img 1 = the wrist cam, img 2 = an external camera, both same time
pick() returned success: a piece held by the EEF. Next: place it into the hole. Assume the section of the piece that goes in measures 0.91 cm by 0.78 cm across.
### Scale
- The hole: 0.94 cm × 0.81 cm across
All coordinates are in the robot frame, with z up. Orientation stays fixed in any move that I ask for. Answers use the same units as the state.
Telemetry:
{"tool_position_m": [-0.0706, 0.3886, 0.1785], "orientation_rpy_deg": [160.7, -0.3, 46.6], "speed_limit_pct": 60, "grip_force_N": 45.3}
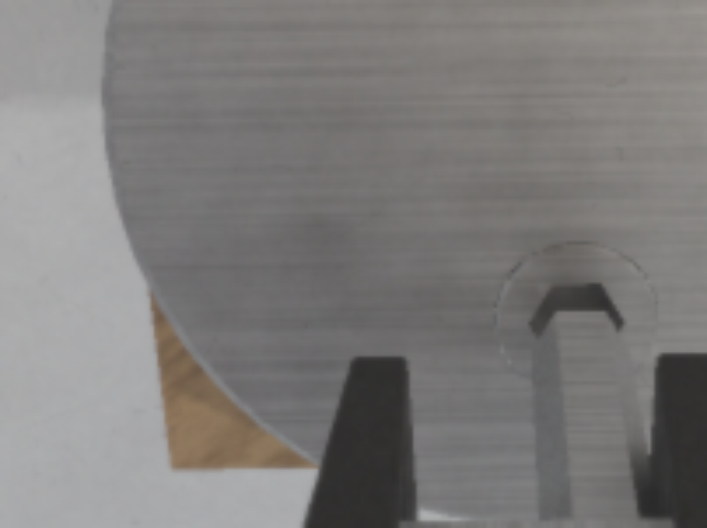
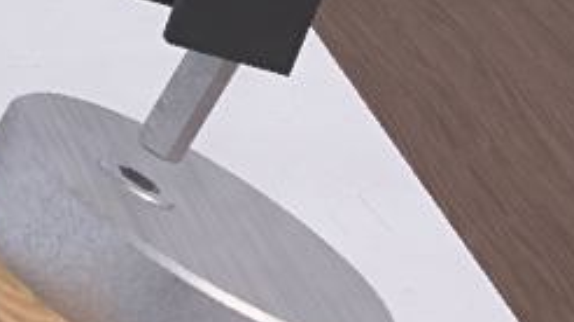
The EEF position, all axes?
[-0.0706, 0.3886, 0.1785]
